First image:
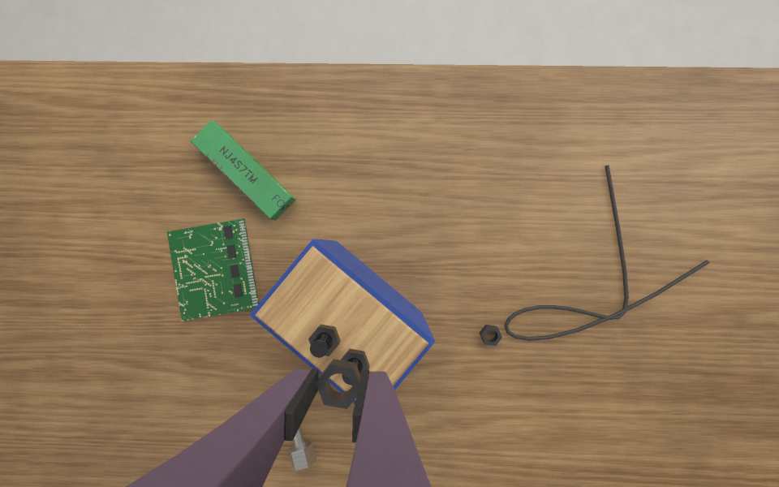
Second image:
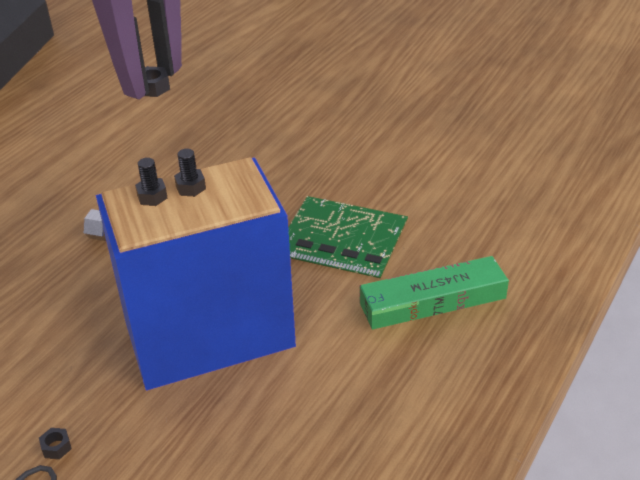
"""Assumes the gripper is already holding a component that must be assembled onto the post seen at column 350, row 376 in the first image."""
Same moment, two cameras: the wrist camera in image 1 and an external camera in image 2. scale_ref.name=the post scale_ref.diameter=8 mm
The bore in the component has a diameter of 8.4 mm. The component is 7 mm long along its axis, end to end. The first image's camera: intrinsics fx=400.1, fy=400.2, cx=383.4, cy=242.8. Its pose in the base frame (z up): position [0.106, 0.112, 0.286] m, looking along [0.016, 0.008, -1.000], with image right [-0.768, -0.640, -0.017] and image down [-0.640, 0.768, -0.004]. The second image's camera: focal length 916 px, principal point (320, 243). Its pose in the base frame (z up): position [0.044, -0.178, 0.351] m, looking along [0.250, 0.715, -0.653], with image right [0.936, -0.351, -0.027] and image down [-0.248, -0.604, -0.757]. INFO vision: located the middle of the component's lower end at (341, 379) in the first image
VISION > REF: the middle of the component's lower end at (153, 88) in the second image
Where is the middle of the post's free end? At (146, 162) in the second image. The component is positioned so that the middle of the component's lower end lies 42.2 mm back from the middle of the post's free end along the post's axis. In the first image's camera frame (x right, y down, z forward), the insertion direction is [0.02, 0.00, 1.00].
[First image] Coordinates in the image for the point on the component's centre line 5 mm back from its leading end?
(339, 384)

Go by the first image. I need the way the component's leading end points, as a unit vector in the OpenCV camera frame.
[0.02, 0.00, 1.00]

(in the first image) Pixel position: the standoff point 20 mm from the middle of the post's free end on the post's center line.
(345, 393)

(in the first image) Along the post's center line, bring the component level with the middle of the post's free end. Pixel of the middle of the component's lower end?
(353, 347)

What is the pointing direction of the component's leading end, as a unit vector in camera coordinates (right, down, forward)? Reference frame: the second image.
[0.03, 0.76, 0.65]

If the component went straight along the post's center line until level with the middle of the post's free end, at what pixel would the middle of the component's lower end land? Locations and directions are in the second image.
(167, 171)

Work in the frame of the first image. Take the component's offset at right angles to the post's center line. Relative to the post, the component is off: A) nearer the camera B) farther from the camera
A

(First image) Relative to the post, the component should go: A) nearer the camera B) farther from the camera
B

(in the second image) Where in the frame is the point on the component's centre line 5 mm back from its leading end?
(151, 78)

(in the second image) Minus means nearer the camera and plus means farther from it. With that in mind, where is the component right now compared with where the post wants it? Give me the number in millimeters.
-9.5 mm

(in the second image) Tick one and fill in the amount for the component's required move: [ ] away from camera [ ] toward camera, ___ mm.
Away from camera, 9.5 mm
